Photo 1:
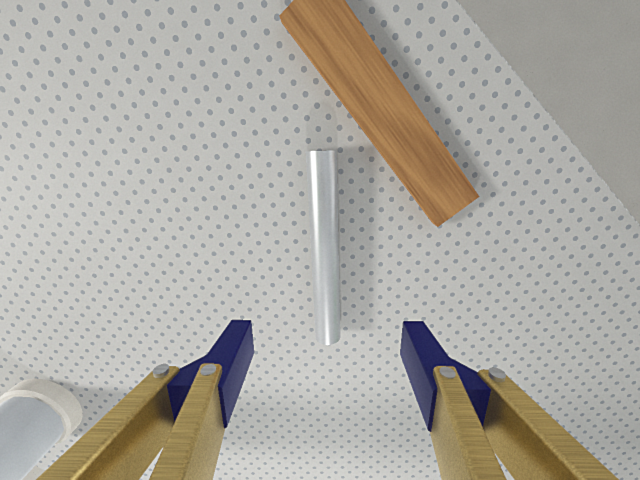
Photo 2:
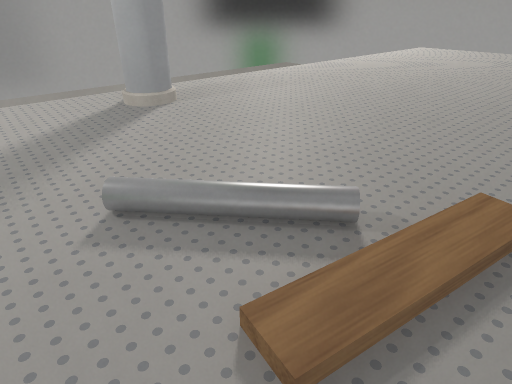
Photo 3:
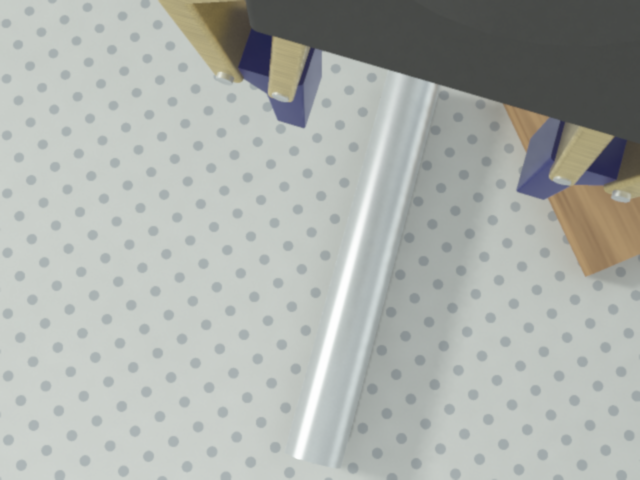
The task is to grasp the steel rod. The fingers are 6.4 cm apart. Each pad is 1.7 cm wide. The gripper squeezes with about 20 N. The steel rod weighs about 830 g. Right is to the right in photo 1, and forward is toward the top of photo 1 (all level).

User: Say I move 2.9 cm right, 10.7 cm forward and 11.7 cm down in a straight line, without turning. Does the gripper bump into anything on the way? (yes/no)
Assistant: no
